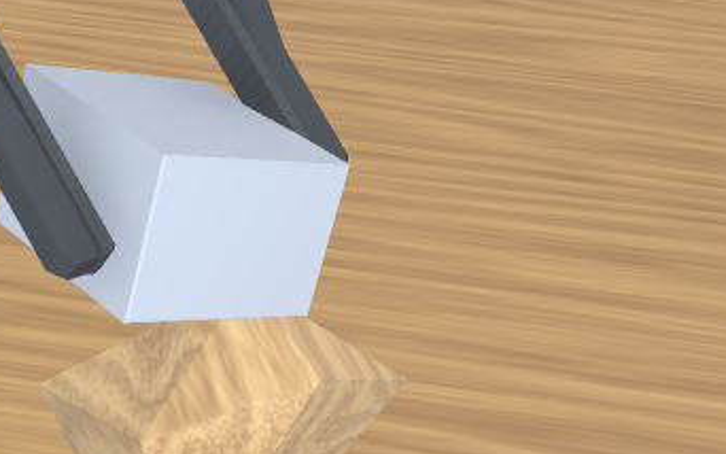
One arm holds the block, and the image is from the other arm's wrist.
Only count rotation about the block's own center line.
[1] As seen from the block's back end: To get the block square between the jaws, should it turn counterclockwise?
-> no
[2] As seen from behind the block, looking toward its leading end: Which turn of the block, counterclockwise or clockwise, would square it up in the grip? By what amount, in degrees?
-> 16 deg clockwise
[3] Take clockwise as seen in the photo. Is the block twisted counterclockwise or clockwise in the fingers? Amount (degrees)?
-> 16 deg clockwise
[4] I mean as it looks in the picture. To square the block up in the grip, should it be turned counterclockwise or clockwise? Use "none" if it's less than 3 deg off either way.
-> counterclockwise
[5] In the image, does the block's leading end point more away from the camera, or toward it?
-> toward
